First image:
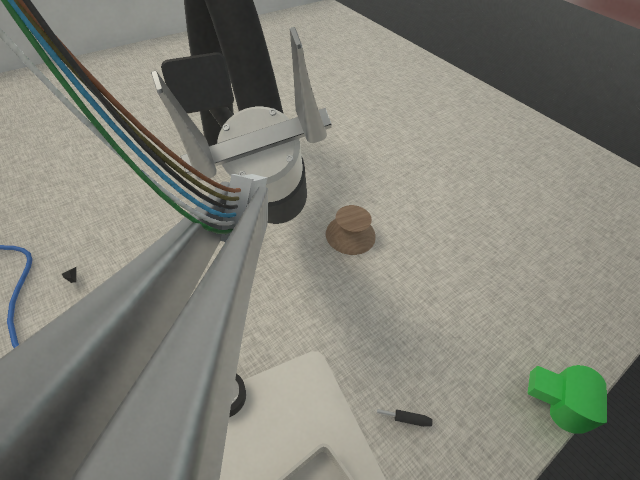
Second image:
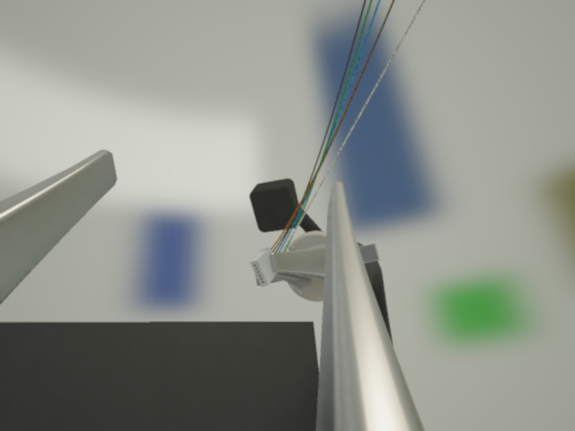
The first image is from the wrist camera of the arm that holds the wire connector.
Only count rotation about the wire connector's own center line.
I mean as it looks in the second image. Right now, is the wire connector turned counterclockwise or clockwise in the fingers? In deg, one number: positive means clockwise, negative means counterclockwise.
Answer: -6
